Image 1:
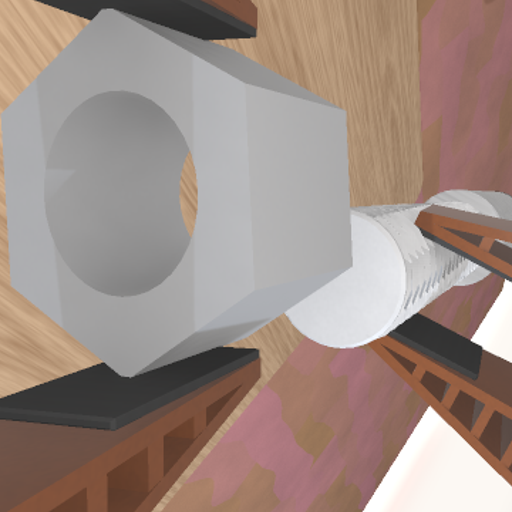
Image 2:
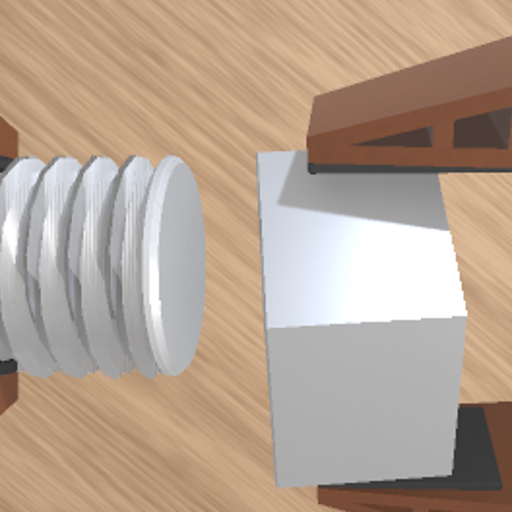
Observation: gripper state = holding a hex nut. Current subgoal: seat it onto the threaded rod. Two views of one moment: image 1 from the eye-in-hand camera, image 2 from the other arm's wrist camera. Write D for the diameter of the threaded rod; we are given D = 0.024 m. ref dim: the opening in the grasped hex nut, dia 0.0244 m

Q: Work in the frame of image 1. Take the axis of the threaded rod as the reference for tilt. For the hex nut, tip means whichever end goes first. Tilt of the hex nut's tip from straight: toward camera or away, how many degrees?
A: Toward, 7°

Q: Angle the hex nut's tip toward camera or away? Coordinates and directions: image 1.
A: away

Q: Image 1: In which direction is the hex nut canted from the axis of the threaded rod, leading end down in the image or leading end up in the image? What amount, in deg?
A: 1° down

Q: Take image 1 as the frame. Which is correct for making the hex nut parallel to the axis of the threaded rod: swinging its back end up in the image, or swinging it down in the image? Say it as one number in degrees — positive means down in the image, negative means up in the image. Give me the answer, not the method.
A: +1

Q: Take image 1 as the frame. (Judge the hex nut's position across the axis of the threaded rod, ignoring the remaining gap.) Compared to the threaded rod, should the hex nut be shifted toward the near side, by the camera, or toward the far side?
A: Toward the near side, 10.6 mm.
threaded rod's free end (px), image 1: x=337, y=279
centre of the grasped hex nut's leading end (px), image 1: x=241, y=194
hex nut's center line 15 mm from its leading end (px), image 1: x=156, y=194
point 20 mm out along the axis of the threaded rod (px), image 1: x=267, y=303
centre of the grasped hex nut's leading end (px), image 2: x=266, y=314
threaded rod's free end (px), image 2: x=185, y=266
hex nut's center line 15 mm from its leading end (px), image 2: x=381, y=307
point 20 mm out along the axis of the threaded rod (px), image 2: x=375, y=266
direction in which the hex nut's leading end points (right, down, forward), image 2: [-1.00, 0.06, -0.05]
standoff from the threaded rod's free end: 6.5 mm
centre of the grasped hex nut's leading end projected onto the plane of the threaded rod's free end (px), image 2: x=216, y=314
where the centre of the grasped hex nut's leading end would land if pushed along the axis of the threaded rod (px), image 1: x=265, y=194
